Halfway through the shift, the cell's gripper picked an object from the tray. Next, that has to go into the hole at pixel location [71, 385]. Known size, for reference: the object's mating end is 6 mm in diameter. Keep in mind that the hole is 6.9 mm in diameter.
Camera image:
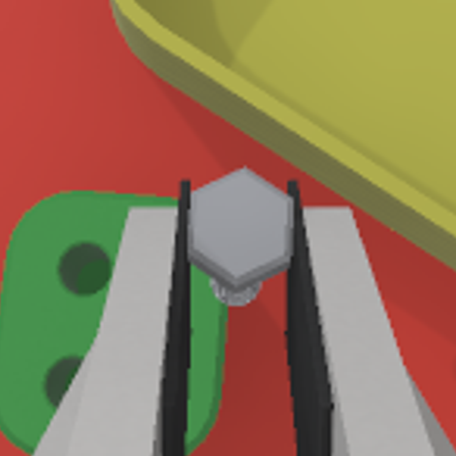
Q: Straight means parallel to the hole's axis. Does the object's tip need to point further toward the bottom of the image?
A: No
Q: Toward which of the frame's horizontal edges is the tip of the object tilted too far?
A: Toward the bottom edge
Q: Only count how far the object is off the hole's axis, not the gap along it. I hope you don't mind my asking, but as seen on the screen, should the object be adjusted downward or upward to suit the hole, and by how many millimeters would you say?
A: Downward, 11.3 mm
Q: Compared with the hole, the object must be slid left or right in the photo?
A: Left
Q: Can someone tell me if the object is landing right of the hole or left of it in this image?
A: It's landing right of it.
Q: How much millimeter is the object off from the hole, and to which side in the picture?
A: 21.1 mm to the right
